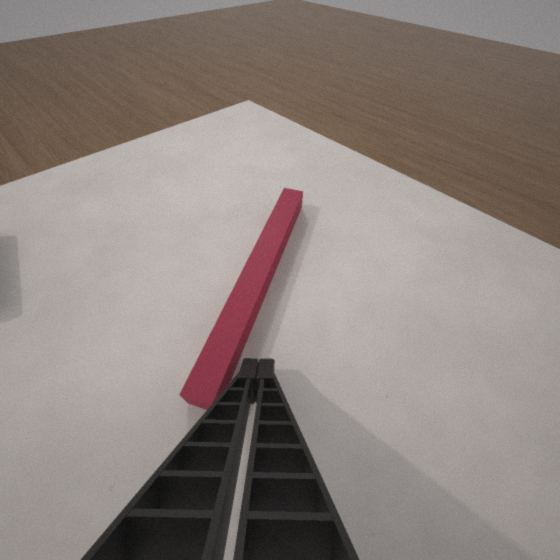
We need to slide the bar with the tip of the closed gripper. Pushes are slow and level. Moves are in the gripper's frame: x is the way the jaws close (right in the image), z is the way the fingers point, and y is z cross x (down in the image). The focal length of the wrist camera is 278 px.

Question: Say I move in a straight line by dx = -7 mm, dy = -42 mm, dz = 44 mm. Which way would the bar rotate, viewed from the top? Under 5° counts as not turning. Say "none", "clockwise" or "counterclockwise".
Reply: clockwise

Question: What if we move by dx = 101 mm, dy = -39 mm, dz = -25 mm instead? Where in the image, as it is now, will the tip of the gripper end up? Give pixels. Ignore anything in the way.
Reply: [498, 316]
